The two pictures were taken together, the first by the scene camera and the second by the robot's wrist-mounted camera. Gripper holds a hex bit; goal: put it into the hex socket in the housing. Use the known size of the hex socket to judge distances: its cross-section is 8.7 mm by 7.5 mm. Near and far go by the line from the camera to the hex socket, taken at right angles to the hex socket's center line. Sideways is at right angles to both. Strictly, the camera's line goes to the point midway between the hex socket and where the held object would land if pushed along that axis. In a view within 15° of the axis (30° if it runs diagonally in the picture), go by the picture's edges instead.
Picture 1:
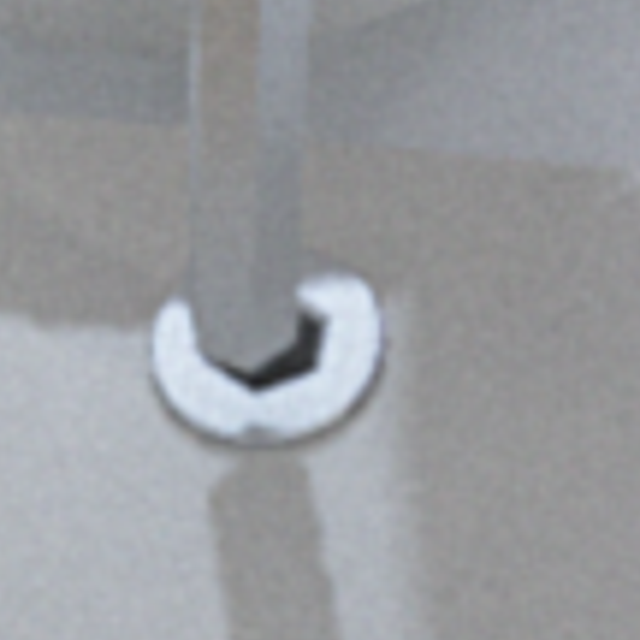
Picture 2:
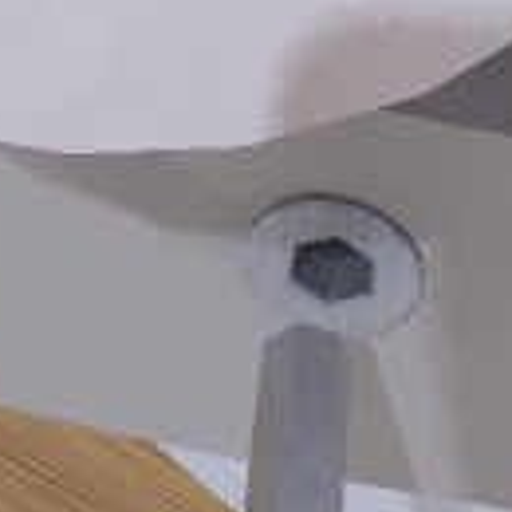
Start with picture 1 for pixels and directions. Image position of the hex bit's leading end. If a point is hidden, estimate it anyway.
x=242, y=326
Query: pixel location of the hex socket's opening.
x=267, y=339
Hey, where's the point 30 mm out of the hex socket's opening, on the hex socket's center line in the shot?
x=236, y=90
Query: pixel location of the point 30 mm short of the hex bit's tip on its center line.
x=248, y=76
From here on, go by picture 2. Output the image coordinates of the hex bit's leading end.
x=308, y=349
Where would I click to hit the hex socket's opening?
x=330, y=275
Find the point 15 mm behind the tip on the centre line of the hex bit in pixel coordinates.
x=296, y=480
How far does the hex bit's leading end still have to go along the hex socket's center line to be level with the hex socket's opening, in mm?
6.6 mm
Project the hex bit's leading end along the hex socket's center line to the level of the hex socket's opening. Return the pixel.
x=319, y=299
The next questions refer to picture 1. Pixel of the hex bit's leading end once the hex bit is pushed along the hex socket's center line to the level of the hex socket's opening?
x=248, y=378
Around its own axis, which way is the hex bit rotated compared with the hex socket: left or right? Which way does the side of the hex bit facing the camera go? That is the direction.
Right
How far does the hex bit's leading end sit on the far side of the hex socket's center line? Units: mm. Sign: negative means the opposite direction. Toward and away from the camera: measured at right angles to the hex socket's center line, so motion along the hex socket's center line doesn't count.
-3.1
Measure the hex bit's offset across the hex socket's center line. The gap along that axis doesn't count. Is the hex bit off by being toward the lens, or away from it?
Toward the lens, 3.1 mm.
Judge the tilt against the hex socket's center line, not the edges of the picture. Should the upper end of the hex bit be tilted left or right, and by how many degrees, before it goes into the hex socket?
Left, 5 degrees
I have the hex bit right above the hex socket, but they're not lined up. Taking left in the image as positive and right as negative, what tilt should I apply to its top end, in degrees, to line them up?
5°
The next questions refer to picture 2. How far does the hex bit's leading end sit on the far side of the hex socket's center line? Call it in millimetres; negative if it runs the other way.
3.5
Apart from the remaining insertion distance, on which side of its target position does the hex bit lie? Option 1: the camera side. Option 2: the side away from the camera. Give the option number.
2
